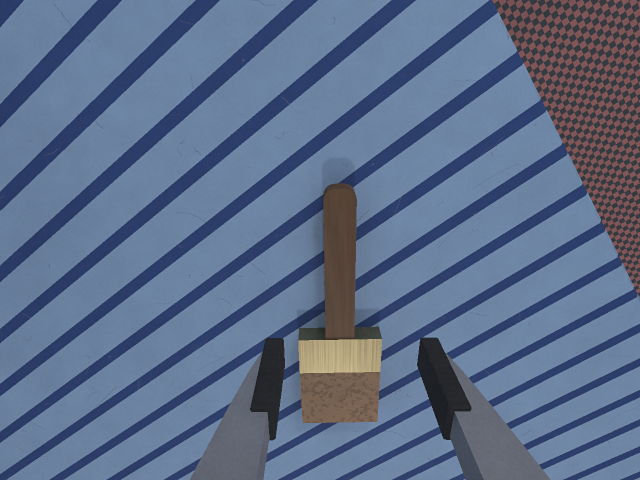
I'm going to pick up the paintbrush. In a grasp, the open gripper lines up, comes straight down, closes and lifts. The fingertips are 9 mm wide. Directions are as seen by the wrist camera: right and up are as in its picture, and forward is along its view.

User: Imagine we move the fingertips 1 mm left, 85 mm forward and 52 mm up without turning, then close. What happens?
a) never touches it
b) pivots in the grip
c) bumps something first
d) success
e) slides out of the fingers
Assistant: d

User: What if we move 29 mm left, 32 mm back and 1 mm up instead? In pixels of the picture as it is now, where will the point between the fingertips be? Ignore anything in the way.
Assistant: (239, 389)

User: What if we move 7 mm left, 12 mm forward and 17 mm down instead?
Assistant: (328, 389)
